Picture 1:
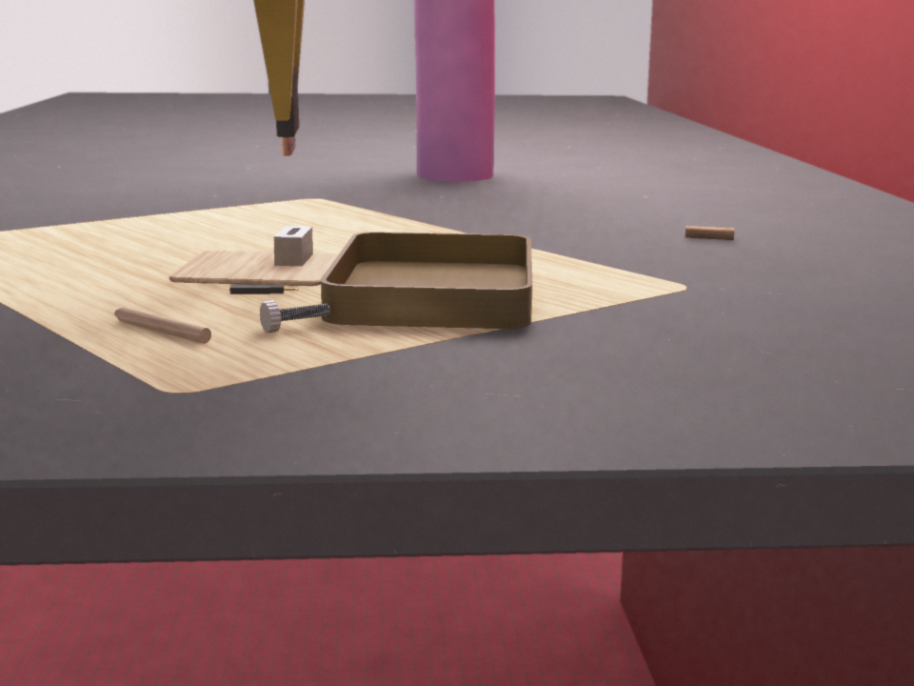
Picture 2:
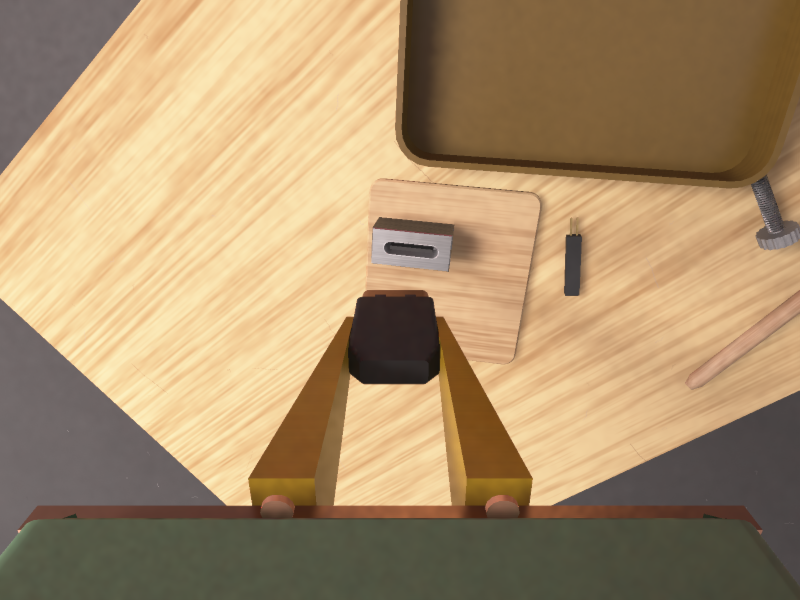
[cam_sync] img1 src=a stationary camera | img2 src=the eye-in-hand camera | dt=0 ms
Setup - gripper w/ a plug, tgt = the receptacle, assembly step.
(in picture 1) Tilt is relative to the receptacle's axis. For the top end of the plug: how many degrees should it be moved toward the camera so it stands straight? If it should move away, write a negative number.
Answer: -8°

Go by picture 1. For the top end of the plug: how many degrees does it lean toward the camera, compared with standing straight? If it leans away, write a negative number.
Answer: +8°

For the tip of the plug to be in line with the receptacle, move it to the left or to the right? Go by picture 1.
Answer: Right
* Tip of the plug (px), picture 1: (289,151)
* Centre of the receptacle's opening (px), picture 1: (293,231)
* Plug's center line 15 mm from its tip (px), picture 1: (287,124)
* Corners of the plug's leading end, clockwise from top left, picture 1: (287,146), (296,146), (291,156), (281,156)
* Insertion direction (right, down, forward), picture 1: [-0.01, 0.96, 0.27]
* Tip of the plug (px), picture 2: (395,296)
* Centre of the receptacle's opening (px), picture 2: (410,250)
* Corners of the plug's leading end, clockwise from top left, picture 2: (362,289), (428,289), (427,303), (363,303)
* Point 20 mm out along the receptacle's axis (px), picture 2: (404,266)
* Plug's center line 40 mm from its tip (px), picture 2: (394,356)
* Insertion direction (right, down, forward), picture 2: [0.13, -0.40, 0.90]
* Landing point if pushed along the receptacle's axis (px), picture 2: (410,252)
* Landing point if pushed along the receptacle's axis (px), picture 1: (291,231)
